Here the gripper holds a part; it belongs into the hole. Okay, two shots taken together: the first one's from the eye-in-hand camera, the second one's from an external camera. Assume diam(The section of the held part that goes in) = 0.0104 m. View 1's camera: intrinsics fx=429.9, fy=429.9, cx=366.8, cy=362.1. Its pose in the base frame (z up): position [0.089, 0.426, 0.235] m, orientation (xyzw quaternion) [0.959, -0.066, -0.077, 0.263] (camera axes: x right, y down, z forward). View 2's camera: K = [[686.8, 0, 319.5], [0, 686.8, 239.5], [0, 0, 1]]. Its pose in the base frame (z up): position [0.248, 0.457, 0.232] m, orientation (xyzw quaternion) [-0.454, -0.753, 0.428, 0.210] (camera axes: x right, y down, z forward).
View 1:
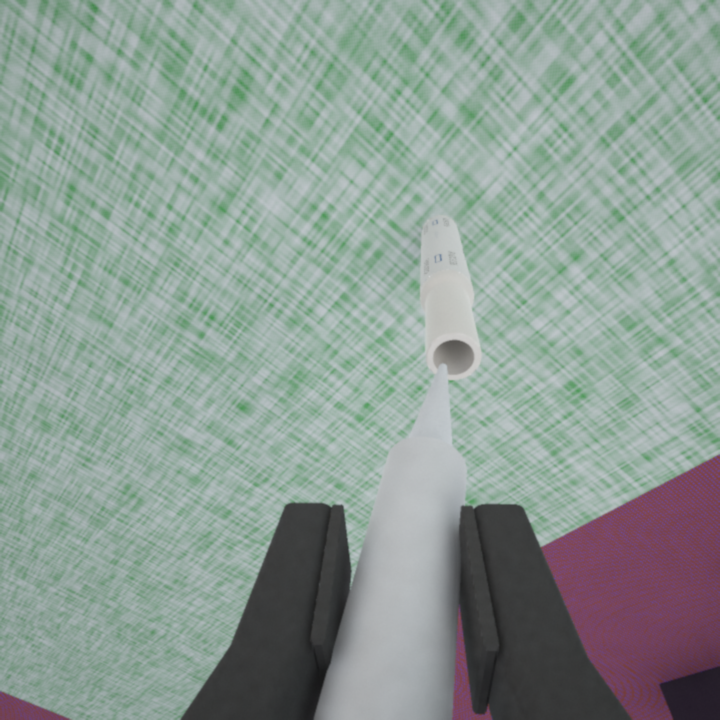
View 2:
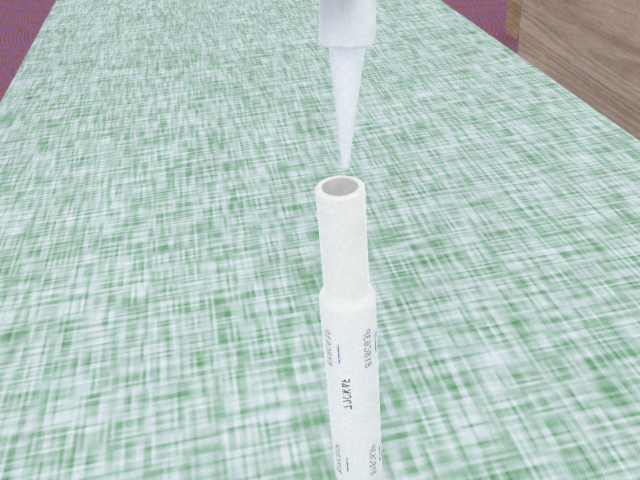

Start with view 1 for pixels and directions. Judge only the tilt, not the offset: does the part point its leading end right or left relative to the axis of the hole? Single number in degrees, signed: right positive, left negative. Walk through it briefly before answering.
Leading end at (443, 367)
50 mm back along its center line: (416, 521)
If it were straight, that would be at (453, 524)
The difference has a component of 36.6 px left
At about 6.02 px/mm, that's 36.6 / 6.02 = 6.1 mm
Its tail end leans asin(6.1 / 50) = 7° that way, so its leading end points right
So: 7
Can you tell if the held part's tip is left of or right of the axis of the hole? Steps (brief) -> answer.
Leading end at (443, 367), hole at (453, 357)
Gap along the axis ≈ 5.1 mm
Pushed straight in, it lands at (442, 357)
Its miss has a component of 11.0 px left
Scale that way ≈ 3.7 px/mm
Offset = 11.0 / 3.7 = 3.0 mm
So: Left
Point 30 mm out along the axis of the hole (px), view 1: (461, 428)
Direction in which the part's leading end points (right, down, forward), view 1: [0.23, -0.51, 0.83]
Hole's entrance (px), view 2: (339, 186)
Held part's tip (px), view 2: (345, 167)
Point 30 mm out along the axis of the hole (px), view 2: (333, 91)
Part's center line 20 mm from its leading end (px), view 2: (346, 102)
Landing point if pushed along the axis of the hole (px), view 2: (345, 182)
